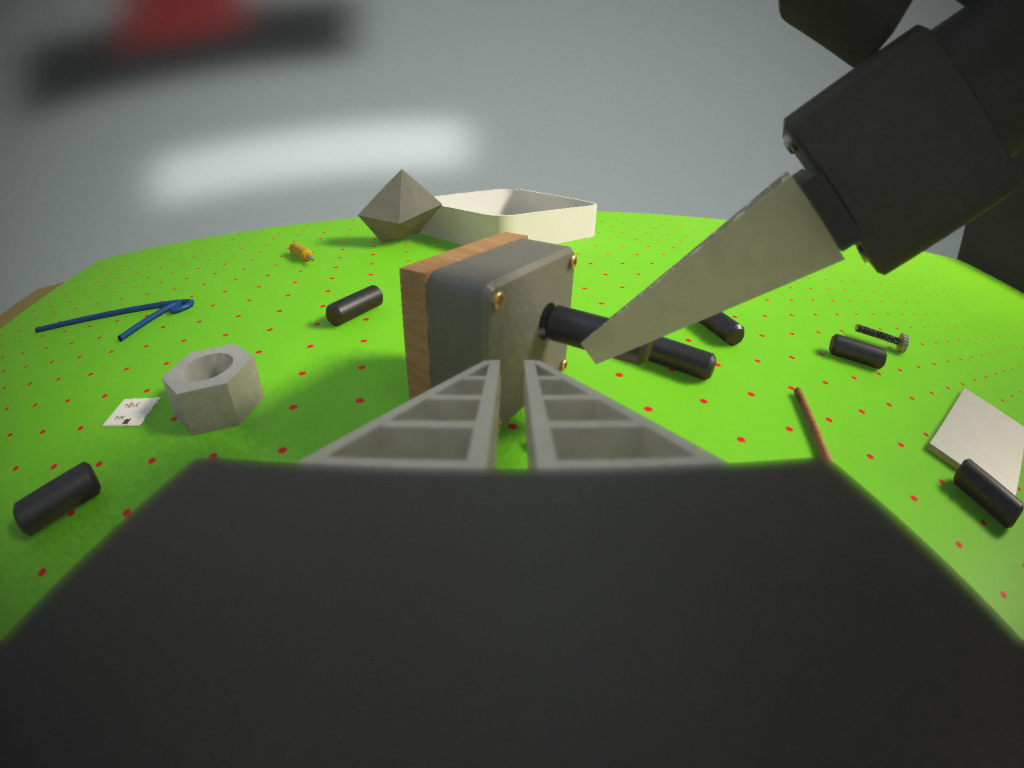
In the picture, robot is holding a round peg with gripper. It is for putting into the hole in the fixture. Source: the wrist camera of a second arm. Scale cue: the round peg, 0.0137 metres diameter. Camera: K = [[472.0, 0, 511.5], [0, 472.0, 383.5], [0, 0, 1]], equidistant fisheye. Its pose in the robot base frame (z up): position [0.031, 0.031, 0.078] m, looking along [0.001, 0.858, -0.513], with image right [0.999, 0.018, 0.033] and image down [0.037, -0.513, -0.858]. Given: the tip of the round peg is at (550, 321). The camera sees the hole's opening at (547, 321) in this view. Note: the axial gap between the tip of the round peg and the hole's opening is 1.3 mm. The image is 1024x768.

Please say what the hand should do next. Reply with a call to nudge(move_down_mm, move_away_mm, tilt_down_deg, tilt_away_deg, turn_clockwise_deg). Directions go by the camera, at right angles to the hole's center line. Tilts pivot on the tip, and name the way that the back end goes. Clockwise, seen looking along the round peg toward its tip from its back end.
nudge(0.2, 0.1, 0, 0, 0)
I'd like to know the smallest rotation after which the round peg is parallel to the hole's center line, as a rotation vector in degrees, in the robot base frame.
[0, 0, 0]
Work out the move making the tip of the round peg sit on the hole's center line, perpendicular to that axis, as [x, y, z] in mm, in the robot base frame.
[0.0, 0.0, -0.2]
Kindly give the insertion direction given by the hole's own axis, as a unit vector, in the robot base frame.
[-0.86, 0.50, 0.00]
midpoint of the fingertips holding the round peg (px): (599, 342)
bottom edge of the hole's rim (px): (542, 340)
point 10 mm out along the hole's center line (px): (571, 327)
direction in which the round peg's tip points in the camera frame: [-0.86, -0.29, 0.43]
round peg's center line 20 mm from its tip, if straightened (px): (599, 334)
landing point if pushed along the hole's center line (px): (547, 320)
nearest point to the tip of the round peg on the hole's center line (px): (550, 322)
